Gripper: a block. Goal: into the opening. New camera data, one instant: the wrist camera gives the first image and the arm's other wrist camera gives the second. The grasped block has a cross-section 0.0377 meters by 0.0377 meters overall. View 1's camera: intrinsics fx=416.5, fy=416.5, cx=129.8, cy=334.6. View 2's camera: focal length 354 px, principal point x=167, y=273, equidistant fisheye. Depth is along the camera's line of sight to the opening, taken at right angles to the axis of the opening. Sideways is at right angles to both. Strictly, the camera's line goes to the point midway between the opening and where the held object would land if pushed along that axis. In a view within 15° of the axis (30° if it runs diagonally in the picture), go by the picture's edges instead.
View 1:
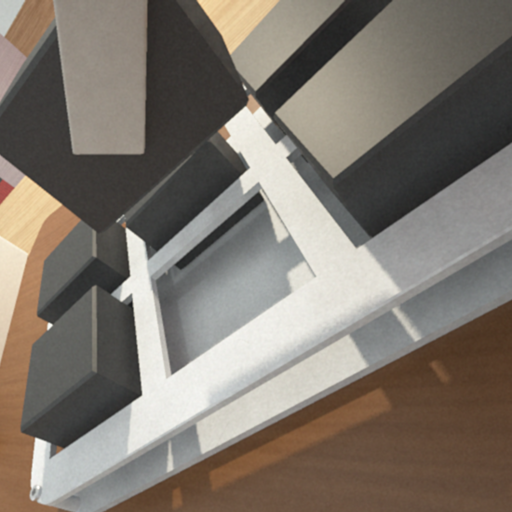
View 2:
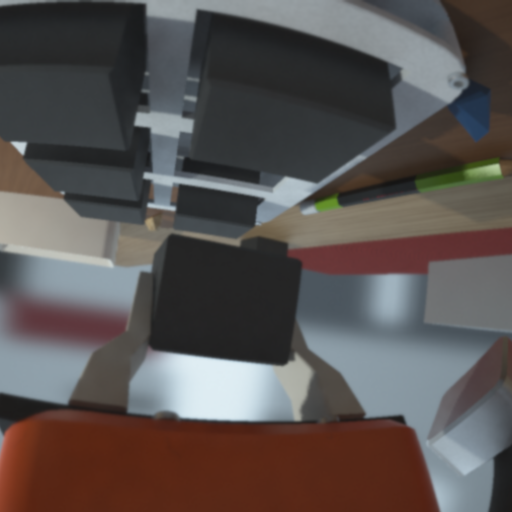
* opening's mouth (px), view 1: x=214, y=276
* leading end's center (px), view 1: x=164, y=135
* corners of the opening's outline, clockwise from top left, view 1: x=150, y=276, x=258, y=181, x=316, y=276, x=166, y=379
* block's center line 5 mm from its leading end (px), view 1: x=149, y=118
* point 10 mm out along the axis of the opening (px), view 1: x=190, y=257
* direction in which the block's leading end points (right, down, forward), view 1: [0.71, 0.47, 0.52]
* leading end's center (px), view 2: x=220, y=254
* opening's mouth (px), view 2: x=235, y=166
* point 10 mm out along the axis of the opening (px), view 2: x=232, y=191
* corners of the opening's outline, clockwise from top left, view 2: x=179, y=131, x=313, y=157, x=273, y=193, x=173, y=176
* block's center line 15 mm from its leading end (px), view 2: x=212, y=302
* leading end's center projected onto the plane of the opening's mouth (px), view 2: x=232, y=147
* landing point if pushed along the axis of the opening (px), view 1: x=258, y=228
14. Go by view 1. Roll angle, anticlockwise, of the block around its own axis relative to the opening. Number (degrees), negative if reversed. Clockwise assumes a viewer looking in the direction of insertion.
-6
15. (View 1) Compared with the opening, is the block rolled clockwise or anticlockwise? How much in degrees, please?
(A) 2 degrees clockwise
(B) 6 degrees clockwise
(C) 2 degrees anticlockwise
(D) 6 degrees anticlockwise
B
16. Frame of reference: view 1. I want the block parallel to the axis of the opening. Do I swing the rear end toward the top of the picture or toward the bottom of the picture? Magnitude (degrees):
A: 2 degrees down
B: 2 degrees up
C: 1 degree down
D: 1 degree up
A
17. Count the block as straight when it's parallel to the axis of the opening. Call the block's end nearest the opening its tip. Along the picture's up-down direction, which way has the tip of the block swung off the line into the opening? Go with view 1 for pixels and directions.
Downward
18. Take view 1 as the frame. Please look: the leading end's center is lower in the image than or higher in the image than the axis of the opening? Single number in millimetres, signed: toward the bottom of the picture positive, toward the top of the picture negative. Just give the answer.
-17
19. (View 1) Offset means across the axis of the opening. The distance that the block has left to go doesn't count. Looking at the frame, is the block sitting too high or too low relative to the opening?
Too high
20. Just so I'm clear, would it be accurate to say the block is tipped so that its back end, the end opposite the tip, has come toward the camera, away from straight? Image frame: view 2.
Yes
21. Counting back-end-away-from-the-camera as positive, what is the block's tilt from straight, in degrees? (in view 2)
-2 degrees
